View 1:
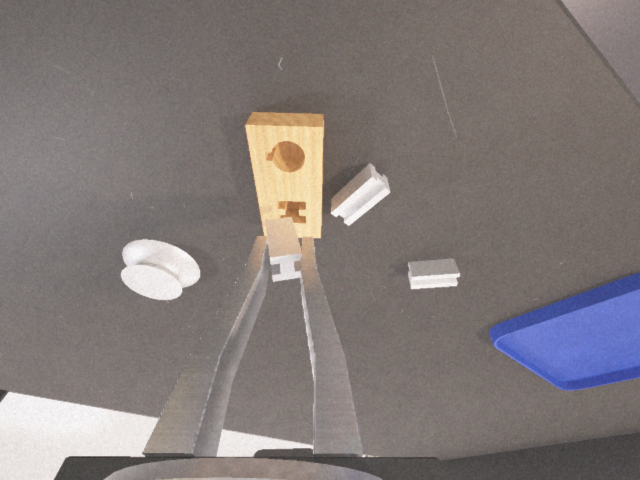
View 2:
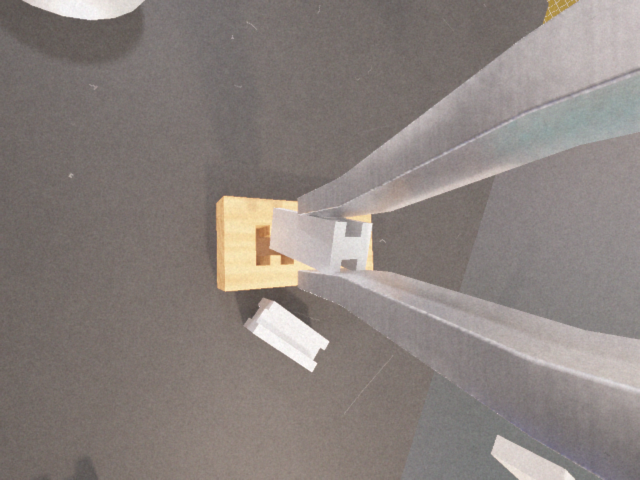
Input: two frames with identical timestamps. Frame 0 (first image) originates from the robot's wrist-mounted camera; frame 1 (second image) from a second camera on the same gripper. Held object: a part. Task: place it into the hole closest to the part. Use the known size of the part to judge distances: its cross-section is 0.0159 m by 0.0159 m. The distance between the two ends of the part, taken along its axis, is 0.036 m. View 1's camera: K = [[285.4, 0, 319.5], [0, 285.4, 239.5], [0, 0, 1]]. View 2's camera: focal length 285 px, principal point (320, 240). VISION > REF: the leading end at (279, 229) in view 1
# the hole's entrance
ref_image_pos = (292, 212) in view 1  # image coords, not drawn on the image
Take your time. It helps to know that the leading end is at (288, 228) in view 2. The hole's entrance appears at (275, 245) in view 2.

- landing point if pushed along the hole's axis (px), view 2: (274, 232)
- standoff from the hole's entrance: 16.3 mm
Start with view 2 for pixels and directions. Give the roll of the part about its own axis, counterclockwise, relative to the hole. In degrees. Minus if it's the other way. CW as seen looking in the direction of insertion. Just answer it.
-0.2
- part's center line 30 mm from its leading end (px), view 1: (285, 260)
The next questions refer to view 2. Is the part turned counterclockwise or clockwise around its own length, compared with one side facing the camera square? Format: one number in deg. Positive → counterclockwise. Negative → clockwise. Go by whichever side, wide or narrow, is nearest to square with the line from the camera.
13.5
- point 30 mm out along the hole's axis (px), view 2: (305, 241)
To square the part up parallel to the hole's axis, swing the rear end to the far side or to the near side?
near side
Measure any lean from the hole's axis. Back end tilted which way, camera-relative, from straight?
Away from the camera.
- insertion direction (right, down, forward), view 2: [-0.50, 0.06, 0.87]
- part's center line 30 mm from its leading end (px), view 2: (338, 244)
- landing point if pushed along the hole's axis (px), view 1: (282, 212)
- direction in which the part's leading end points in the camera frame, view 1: [-0.22, -0.57, 0.79]
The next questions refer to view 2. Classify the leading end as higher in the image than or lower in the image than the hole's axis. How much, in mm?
higher, 5.9 mm
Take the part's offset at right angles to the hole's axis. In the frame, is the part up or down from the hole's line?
It's up from the line in the frame.
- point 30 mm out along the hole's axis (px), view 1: (286, 245)
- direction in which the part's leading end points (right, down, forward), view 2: [-0.62, -0.20, 0.76]
